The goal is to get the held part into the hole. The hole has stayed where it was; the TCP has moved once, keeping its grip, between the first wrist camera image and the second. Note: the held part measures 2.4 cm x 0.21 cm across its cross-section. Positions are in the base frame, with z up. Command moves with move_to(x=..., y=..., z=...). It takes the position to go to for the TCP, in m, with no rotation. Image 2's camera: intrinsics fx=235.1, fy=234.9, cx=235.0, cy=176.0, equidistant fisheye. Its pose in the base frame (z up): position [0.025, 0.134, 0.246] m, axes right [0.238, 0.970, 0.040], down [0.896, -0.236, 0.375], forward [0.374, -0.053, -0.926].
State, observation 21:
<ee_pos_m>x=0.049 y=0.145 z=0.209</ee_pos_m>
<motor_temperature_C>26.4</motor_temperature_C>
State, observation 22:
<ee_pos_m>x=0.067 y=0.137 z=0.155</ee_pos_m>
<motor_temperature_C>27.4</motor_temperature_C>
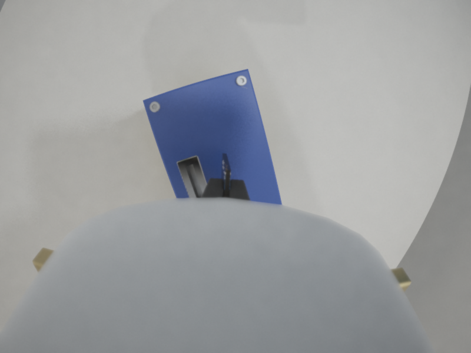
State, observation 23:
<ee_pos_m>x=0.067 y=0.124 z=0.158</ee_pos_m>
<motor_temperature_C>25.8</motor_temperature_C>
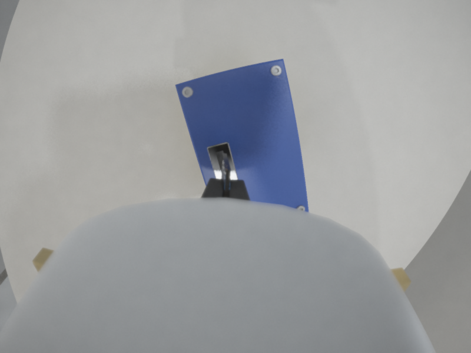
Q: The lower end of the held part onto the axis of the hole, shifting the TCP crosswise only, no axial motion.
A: move_to(x=0.069, y=0.125, z=0.158)
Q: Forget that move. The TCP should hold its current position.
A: move_to(x=0.067, y=0.124, z=0.158)
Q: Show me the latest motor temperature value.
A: 25.8 C
